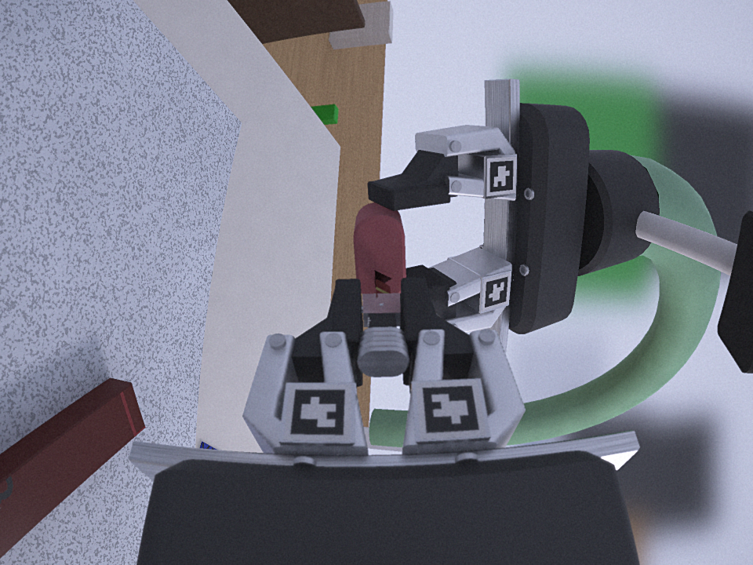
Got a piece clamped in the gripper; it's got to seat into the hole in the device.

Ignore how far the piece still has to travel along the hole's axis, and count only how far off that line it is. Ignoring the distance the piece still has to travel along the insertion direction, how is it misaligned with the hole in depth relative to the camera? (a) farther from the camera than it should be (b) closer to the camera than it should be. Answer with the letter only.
a
